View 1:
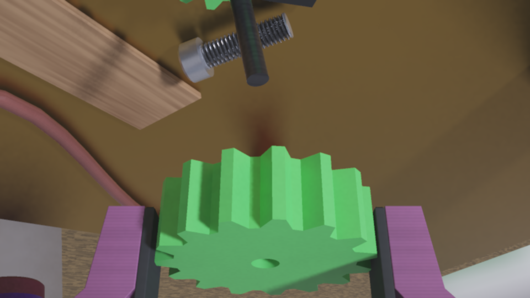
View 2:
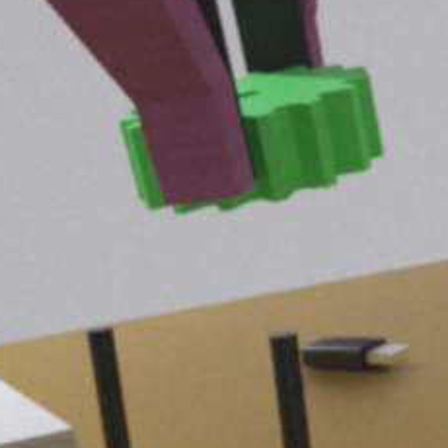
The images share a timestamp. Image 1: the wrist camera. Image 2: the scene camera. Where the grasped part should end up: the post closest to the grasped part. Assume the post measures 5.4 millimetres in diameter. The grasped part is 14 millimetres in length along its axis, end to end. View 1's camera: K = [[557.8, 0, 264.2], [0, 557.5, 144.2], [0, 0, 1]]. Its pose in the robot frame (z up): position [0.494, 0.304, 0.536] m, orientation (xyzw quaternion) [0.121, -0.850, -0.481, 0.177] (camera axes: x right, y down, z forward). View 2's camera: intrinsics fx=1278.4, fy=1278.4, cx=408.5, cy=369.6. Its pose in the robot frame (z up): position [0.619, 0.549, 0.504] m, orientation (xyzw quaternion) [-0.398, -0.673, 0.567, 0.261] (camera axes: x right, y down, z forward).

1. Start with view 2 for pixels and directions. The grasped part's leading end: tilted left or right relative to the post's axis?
right
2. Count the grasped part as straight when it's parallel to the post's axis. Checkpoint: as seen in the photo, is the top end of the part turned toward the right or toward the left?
left
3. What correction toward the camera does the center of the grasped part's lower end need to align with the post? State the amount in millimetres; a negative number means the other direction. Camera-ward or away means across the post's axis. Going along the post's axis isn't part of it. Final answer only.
-4.0
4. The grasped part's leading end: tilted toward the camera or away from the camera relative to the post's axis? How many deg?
9 degrees away
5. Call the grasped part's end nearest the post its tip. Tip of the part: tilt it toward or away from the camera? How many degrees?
Toward, 9°
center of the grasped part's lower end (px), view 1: (265, 199)
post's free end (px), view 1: (257, 79)
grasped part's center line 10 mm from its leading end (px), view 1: (265, 244)
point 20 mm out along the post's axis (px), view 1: (274, 153)
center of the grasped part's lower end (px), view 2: (262, 173)
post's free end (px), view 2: (282, 334)
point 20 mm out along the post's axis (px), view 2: (269, 226)
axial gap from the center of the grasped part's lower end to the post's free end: 29.7 mm
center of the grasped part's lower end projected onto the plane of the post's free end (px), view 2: (283, 338)
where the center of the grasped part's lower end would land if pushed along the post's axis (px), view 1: (242, 85)
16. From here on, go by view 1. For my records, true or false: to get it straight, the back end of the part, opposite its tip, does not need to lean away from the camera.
False
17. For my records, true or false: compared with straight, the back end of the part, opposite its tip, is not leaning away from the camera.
True
